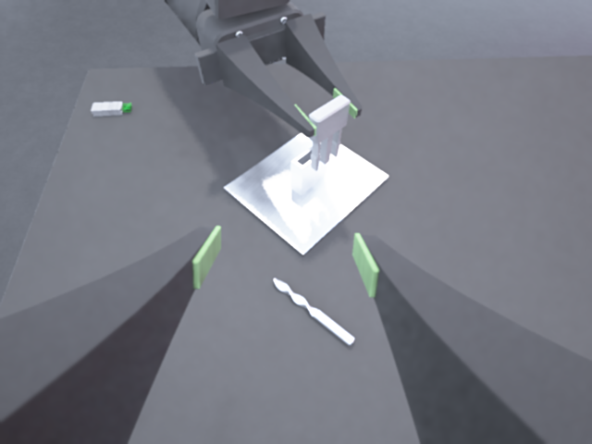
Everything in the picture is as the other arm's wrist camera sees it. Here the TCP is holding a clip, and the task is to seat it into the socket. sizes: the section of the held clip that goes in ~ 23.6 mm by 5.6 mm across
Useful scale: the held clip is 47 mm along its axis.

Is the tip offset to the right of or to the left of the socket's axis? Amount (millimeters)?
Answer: Right, 10 mm
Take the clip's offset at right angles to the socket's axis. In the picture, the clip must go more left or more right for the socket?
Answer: More left
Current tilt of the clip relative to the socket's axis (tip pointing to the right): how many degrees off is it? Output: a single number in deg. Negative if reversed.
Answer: 1
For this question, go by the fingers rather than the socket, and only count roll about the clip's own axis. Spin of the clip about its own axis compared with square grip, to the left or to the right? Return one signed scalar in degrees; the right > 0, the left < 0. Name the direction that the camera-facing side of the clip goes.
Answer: 10
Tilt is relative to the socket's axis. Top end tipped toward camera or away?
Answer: toward
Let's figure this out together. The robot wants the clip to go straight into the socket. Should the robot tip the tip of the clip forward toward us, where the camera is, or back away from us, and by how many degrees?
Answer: Forward toward us, 2 degrees.
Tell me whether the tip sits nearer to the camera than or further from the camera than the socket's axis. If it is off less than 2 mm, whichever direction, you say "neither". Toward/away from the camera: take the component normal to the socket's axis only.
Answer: Nearer
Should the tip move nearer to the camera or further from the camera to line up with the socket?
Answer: Further
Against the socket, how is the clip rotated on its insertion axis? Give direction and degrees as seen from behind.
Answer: Clockwise 5°
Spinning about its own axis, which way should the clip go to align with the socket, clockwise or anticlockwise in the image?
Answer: It should go anticlockwise.
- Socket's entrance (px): x=310, y=154
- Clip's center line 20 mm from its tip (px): x=326, y=140
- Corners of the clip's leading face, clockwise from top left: x=310, y=167, x=332, y=151, x=338, y=156, x=316, y=171
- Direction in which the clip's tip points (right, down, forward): [-0.01, 0.53, 0.85]
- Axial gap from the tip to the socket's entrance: 7 mm
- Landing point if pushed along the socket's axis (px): x=323, y=168
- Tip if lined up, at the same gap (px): x=311, y=148
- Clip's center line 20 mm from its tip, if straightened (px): x=327, y=140
